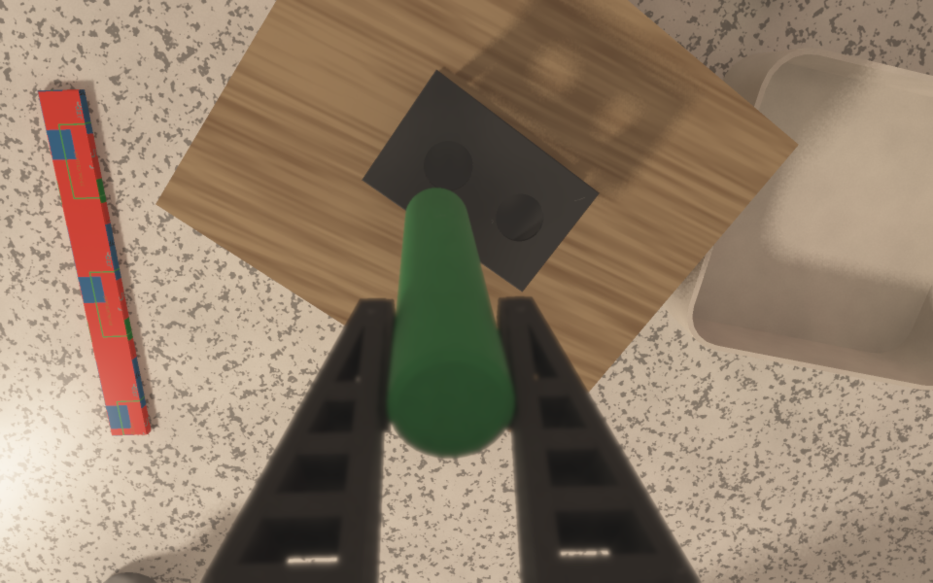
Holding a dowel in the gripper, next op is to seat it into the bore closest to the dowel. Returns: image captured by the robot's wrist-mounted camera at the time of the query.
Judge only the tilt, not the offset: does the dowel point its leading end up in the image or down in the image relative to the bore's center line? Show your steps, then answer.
Leading end at (436, 217)
50 mm back along its center line: (443, 311)
If it were straight, that would be at (430, 287)
The difference has a component of 24.5 px down in the image
At about 6.92 px/mm, that's 24.5 / 6.92 = 3.5 mm
Its back end leans asin(3.5 / 50) = 4° that way, so its leading end points up in the image
Answer: Up
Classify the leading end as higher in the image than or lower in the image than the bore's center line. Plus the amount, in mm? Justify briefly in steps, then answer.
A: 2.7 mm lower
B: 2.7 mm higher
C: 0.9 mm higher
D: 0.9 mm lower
Leading end at (436, 217), bore at (448, 166)
Gap along the axis ≈ 70.5 mm
Pushed straight in, it lands at (439, 174)
Its miss has a component of 8.6 px down in the image
Scale that way ≈ 3.23 px/mm
Offset = 8.6 / 3.23 = 2.7 mm
Answer: A
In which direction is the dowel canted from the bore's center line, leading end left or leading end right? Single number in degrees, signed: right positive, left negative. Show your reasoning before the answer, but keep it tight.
Leading end at (436, 217)
50 mm back along its center line: (443, 311)
If it were straight, that would be at (430, 287)
The difference has a component of 12.6 px right
At about 7.28 px/mm, that's 12.6 / 7.28 = 1.7 mm
Its back end leans asin(1.7 / 50) = 2° that way, so its leading end points left
Answer: -2
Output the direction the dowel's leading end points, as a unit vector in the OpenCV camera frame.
[-0.06, -0.37, 0.93]
